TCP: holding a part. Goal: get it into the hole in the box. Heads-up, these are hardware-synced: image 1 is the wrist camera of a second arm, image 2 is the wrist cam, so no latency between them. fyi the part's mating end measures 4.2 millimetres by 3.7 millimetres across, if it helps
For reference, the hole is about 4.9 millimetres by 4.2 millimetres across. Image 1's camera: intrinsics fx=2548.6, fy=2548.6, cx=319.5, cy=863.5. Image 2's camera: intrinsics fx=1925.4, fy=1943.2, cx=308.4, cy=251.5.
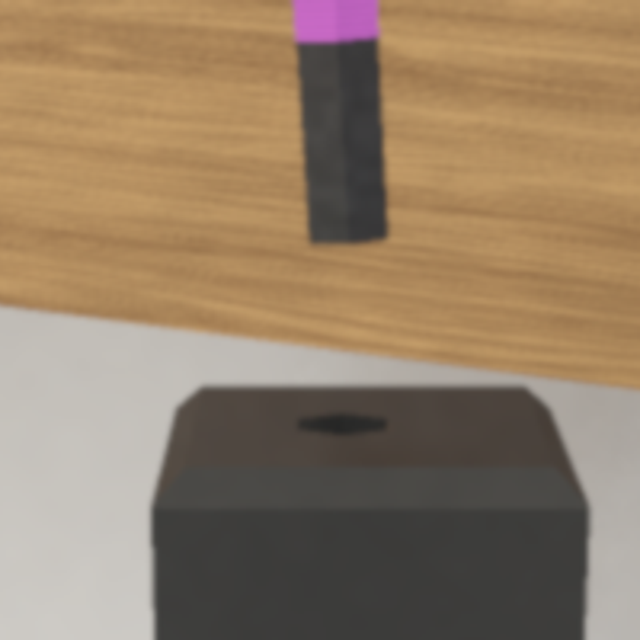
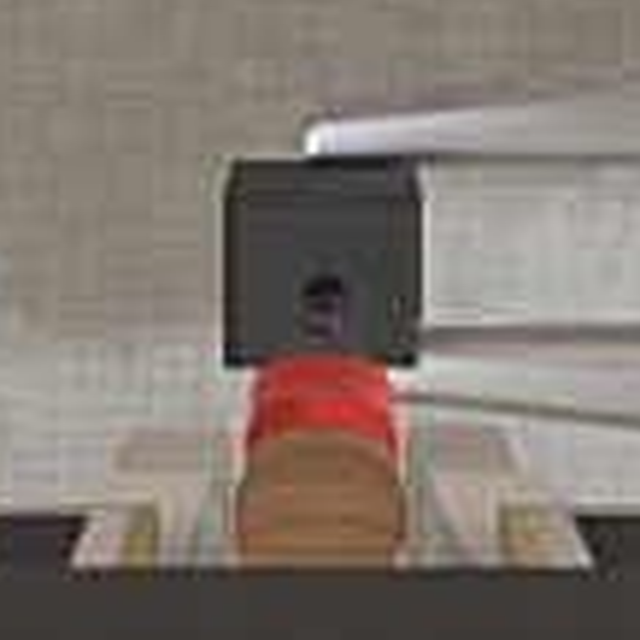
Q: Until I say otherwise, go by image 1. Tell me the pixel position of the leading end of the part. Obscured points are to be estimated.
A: [348, 239]
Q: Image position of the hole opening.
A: [342, 424]
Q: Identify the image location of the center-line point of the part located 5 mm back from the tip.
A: [342, 126]
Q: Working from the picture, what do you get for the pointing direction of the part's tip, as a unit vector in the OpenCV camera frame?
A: [0.06, 0.93, 0.36]
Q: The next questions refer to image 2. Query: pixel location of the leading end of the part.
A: [324, 309]
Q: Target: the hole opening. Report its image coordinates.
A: [324, 294]
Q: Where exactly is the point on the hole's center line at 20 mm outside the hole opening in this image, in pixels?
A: [324, 338]
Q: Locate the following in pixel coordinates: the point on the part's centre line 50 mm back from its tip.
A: [319, 493]
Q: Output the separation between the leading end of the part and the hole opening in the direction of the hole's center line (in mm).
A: 9 mm
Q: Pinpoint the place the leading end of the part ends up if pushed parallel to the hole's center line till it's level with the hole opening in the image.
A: [324, 292]
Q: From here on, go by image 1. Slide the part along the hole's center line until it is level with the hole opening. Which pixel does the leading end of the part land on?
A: [348, 424]
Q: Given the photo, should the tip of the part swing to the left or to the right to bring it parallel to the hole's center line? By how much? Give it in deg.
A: Left, 4 degrees
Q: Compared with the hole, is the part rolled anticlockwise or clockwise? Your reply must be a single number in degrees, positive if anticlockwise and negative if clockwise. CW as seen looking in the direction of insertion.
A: -1
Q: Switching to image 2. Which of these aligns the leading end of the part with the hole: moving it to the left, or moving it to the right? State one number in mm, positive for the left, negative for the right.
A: 0
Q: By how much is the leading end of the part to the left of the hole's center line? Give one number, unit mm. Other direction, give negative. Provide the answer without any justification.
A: 0
